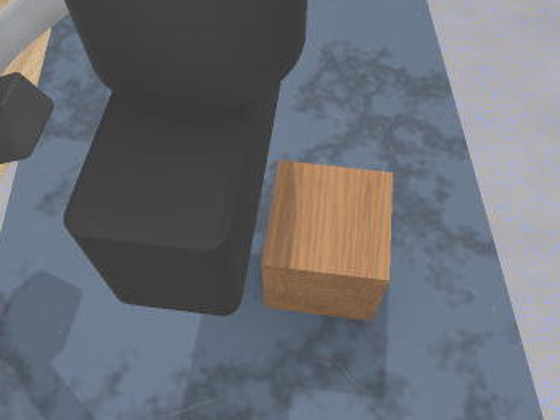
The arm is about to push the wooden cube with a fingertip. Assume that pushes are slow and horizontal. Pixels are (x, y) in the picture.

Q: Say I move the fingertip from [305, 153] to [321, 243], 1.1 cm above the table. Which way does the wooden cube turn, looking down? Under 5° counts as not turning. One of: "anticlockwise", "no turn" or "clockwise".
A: no turn
